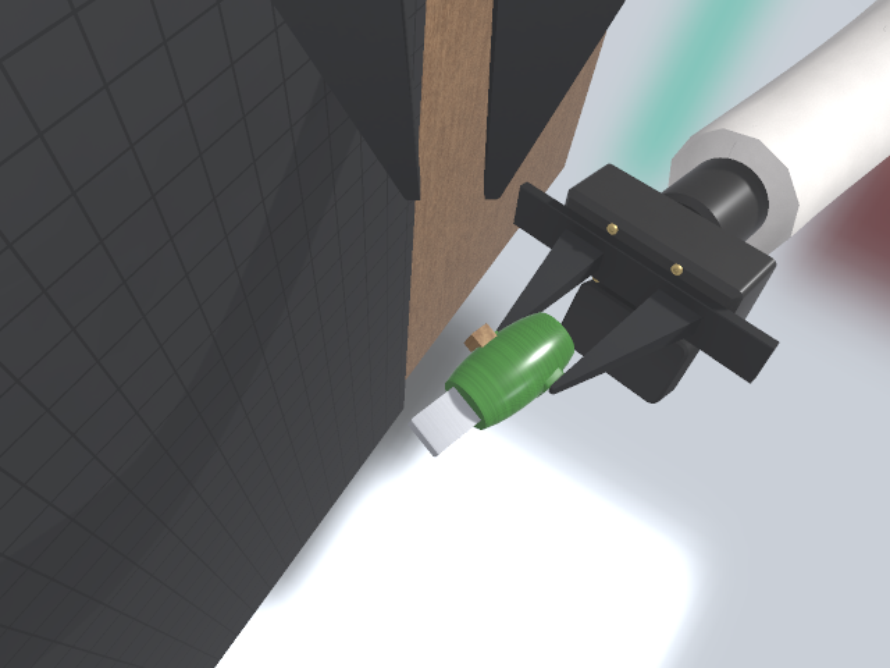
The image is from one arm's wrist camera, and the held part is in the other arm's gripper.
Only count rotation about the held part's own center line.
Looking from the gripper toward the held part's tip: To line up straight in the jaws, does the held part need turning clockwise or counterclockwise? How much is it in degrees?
21° clockwise
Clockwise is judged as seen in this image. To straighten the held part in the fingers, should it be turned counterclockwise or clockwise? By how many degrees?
21° counterclockwise
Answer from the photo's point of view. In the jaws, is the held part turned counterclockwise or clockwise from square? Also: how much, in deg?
21° clockwise
